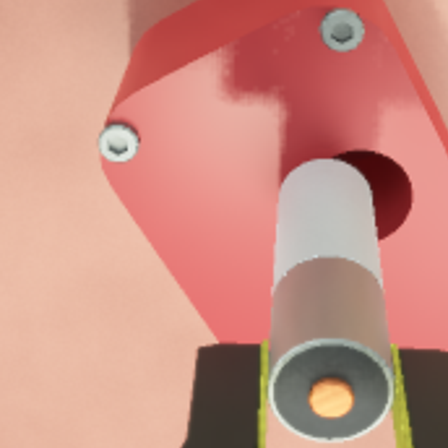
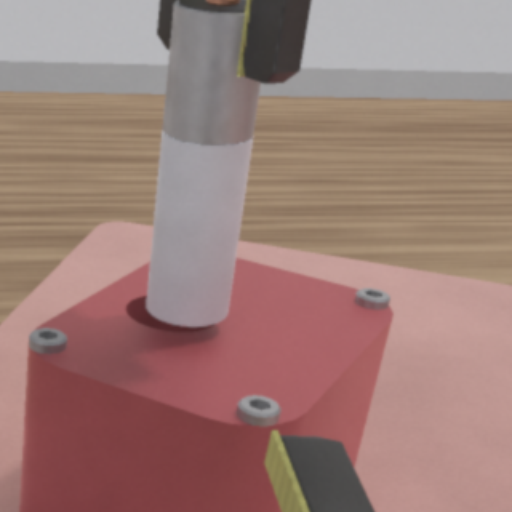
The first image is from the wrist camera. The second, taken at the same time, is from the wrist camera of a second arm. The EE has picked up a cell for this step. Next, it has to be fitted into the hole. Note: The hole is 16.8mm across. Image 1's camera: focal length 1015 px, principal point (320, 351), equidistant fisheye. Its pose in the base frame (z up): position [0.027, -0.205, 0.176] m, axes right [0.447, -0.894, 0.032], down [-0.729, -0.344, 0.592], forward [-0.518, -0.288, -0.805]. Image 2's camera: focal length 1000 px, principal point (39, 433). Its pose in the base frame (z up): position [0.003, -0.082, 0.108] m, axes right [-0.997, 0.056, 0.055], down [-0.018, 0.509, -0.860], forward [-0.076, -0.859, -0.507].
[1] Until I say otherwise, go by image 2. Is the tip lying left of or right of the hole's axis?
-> right
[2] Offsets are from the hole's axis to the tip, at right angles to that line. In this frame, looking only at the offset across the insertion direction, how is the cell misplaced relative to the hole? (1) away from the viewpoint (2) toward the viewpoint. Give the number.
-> 2
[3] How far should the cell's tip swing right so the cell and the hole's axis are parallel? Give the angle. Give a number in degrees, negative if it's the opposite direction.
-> -1
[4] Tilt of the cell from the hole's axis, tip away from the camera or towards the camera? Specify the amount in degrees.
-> away, 3 deg
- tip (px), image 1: (325, 200)
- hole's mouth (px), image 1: (359, 198)
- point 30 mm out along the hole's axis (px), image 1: (374, 304)
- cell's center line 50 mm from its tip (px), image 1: (331, 394)
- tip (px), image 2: (186, 309)
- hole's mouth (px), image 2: (171, 312)
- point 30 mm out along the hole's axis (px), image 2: (193, 145)
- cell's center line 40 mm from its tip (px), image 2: (214, 73)
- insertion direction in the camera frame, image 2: [-0.05, 0.86, 0.51]
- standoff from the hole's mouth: 2.9 mm
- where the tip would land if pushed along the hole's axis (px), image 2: (184, 325)
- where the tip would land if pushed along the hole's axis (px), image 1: (324, 191)
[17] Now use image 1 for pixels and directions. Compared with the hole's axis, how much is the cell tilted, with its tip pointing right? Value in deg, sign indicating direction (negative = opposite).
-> 1
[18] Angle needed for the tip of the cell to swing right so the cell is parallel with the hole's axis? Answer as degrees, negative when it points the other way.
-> -1
